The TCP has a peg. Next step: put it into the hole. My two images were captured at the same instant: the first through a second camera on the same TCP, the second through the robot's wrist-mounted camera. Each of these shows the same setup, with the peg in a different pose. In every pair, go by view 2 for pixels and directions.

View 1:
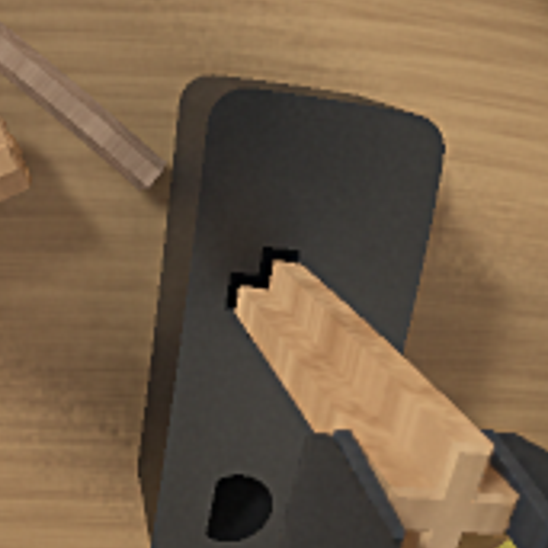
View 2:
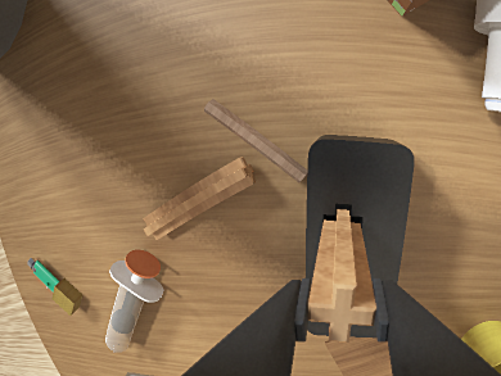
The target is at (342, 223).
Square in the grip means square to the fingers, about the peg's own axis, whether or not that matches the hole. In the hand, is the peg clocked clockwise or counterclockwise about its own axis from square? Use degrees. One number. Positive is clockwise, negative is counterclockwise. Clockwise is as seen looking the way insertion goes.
6

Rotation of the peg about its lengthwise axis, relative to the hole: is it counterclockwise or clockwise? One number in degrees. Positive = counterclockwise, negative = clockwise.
-2

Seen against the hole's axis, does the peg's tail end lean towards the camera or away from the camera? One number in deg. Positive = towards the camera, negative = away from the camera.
3

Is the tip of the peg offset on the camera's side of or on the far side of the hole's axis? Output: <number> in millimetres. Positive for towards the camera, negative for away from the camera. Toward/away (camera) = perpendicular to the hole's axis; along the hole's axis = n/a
0.1

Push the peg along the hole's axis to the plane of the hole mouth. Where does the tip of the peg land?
(341, 222)

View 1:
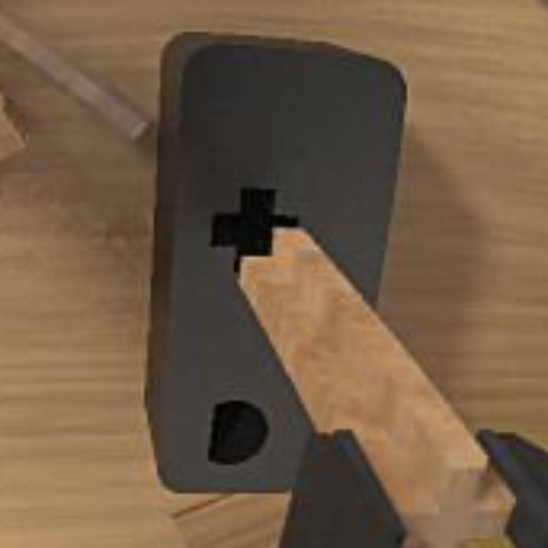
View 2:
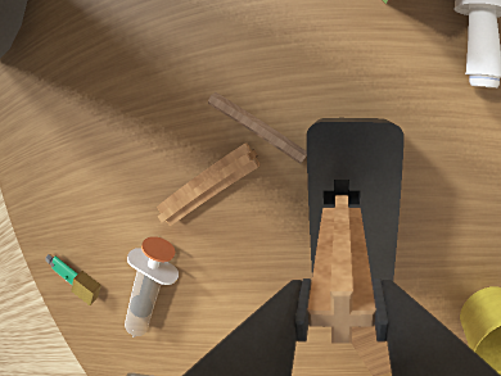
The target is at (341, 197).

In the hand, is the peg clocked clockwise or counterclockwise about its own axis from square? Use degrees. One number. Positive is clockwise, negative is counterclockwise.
0

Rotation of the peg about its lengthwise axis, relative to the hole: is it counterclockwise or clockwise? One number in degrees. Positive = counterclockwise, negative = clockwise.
0

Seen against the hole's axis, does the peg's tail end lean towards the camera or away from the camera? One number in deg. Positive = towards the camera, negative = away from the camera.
0

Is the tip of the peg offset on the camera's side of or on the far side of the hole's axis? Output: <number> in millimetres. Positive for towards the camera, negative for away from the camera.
0.0

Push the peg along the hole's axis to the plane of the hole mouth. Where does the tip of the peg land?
(341, 197)

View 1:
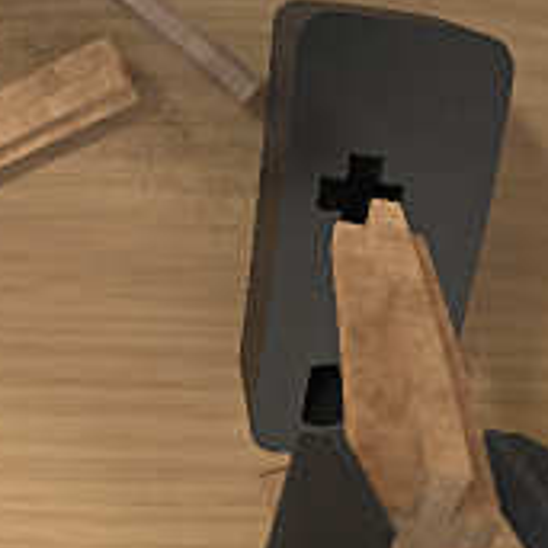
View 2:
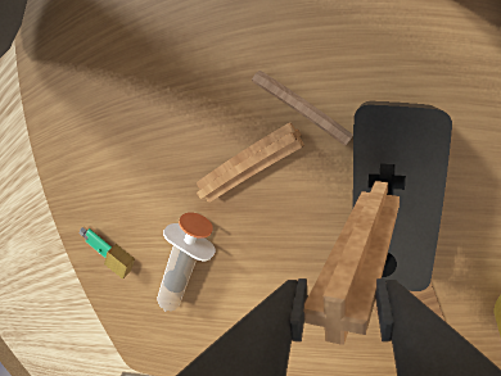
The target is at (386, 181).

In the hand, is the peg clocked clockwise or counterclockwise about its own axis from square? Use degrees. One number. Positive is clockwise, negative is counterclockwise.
0

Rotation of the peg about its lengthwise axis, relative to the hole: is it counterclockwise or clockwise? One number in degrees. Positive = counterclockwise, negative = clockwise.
-1

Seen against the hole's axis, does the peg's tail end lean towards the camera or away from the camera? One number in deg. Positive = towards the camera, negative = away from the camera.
-3

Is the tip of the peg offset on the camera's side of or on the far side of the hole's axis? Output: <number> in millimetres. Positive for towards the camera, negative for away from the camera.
0.4

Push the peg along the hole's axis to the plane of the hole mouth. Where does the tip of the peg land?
(380, 181)

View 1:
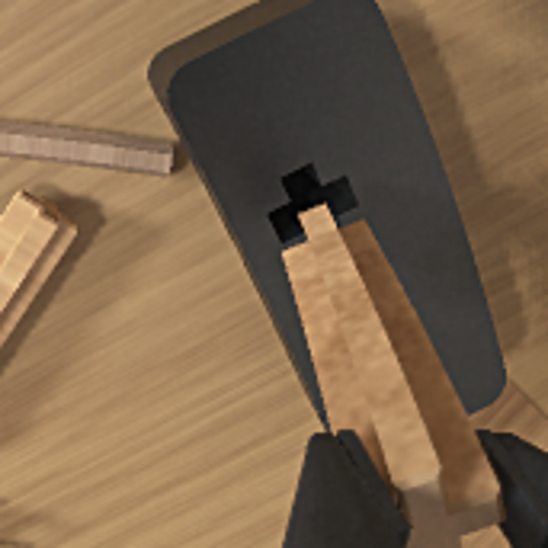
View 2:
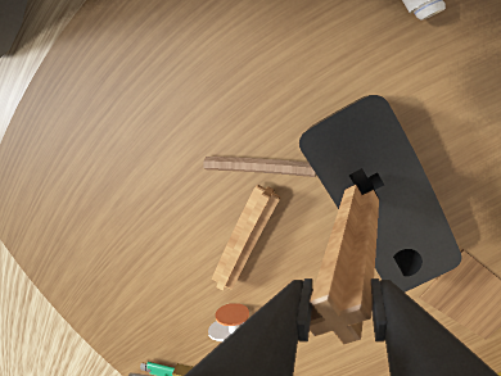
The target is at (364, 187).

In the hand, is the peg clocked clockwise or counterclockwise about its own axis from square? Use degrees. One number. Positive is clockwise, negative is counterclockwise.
-30

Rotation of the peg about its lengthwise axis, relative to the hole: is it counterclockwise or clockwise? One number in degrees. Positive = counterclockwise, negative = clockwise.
-1

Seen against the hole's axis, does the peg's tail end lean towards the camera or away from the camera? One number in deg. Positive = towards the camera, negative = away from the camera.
-3

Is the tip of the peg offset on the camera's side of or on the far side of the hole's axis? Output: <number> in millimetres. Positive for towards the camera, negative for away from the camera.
-0.3

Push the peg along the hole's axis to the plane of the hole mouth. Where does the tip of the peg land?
(357, 189)

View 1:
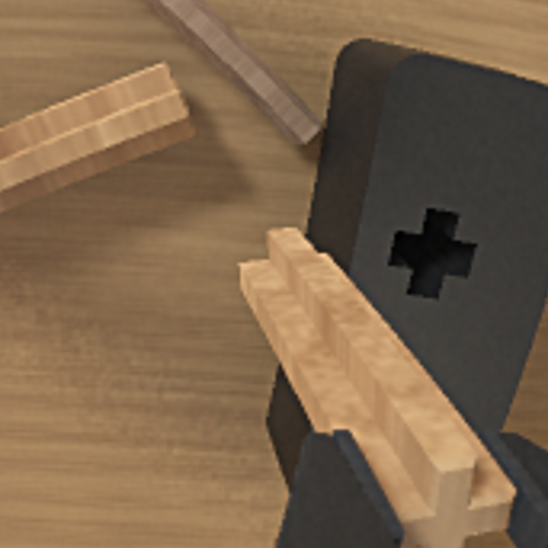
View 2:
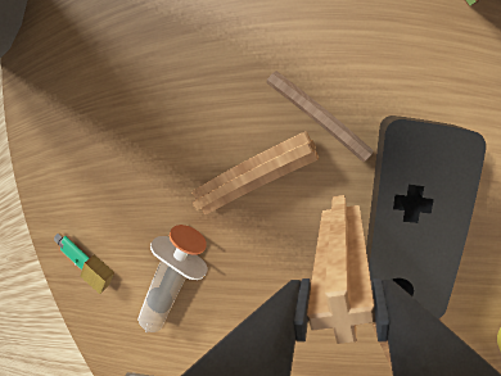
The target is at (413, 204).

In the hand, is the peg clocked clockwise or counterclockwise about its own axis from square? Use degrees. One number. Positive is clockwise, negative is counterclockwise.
-10

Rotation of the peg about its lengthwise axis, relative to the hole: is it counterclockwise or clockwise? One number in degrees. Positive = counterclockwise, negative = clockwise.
14

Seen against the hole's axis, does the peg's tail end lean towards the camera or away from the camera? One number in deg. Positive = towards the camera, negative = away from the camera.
-1

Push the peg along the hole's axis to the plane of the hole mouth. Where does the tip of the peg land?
(342, 207)
